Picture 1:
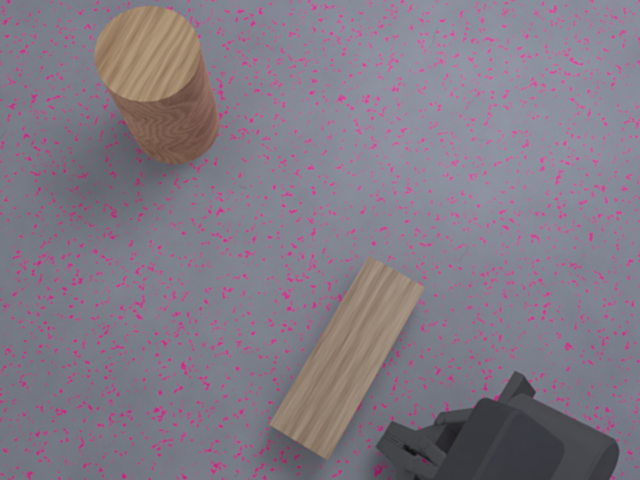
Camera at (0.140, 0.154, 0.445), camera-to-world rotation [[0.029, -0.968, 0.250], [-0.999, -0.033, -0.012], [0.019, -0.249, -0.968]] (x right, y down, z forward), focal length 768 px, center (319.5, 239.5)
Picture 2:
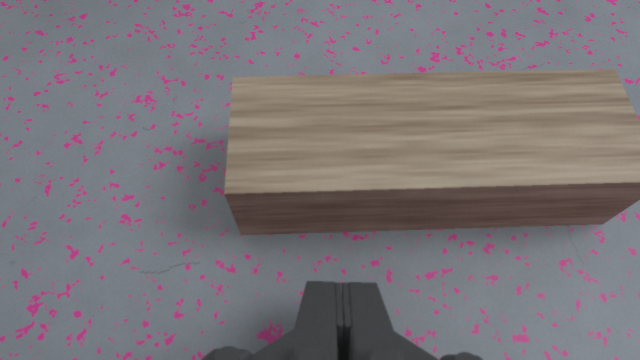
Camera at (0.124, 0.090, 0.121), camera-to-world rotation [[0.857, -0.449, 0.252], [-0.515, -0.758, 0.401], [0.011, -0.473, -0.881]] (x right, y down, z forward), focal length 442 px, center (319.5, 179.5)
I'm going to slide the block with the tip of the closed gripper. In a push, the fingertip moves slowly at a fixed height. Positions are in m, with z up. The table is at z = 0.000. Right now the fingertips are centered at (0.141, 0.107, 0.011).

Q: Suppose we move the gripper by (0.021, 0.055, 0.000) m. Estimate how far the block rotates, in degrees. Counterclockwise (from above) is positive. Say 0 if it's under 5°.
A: -34
